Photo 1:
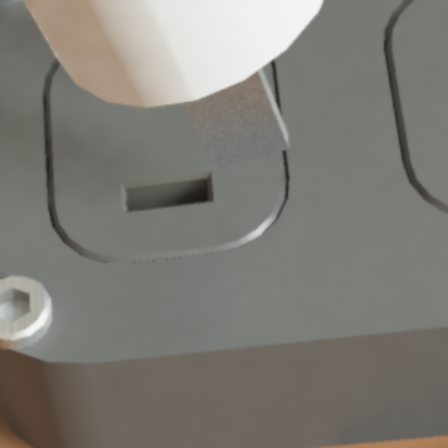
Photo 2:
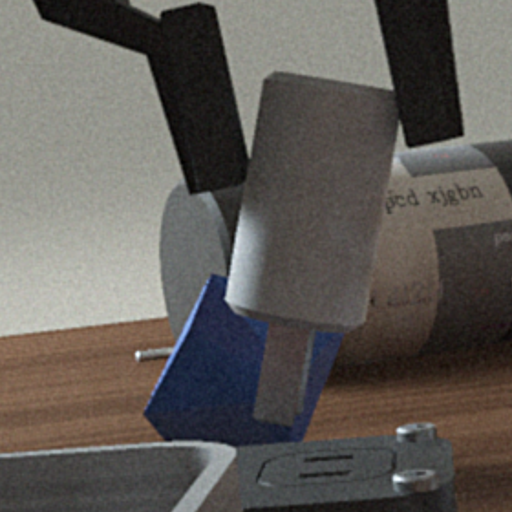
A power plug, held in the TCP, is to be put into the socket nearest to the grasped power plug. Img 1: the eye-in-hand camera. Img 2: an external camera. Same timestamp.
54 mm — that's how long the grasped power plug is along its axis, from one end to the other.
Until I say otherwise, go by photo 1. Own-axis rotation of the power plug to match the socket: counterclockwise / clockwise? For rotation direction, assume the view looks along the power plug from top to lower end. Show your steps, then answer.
Across its lower end, its midline runs from x=211, y=102 to x=284, y=81
Matched to the socket, that would run from x=211, y=103 to x=284, y=80
So it's rolled about 2° clockwise
Answer: Counterclockwise

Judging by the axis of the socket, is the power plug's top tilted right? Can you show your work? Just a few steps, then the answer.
Lower end at x=247, y=91
10 mm back along its center line: x=215, y=14
If it were straight, that would be at x=249, y=4
The difference has a component of 34.5 px left
At about 13.05 px/mm, that's 34.5 / 13.05 = 2.6 mm
Its top leans asin(2.6 / 10) = 15° that way, so its lower end points right
Answer: No

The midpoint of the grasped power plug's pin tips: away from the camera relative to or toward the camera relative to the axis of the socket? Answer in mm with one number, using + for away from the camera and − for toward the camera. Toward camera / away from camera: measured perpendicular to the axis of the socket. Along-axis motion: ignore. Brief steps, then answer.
Photo 1: lower end at x=247, y=91, socket at x=161, y=135
Photo 2: lower end at x=277, y=417, socket at x=327, y=466
Let g be the gap along the axis, d the offset away from photo 1's camera, and s the offset to the right in photo 1
s ≈ 7.5 mm
In photo 1 it looks 2.7 mm out along the axis: 0.63 g + 0.78 d - 0.03 s = 2.7
In photo 2 it looks 8.4 mm out along the axis: 0.98 g - 0.19 d + 0.02 s = 8.4
Solving: g = 7.9 mm, d = -2.6 mm
Answer: -2.6

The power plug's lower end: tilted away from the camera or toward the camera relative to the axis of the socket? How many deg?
Away, 2°
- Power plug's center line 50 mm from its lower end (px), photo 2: x=330, y=108
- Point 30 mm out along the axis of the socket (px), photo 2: x=308, y=277
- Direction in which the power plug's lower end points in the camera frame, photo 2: [-0.16, 0.98, 0.05]
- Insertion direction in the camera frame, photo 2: [0.10, 0.99, 0.03]
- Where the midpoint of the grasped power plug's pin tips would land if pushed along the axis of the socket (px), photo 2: x=282, y=465
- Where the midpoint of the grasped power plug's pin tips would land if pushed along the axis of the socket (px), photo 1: x=246, y=151

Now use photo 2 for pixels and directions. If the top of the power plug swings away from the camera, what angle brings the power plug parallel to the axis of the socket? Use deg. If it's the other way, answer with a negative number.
0
